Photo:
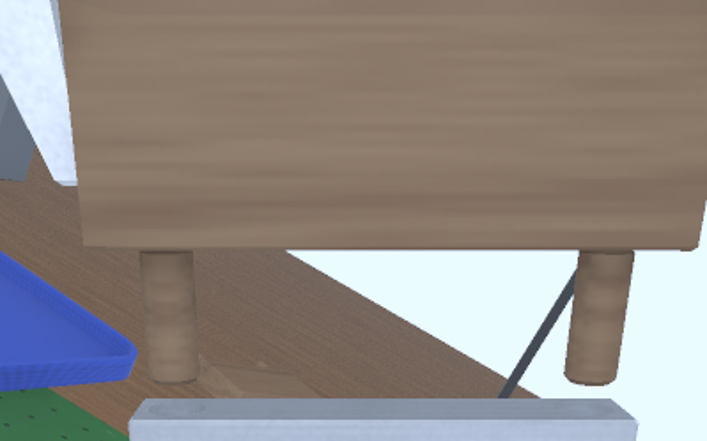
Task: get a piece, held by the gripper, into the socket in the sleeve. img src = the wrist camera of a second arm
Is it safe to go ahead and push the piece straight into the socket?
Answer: Yes. It's lined up and straight, so push it straight in.
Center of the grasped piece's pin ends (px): (382, 381)
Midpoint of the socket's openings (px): (380, 408)
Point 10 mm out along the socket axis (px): (383, 318)
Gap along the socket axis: 3.2 mm
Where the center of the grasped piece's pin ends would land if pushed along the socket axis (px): (381, 409)
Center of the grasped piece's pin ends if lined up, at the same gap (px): (381, 380)
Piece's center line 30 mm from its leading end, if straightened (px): (392, 75)
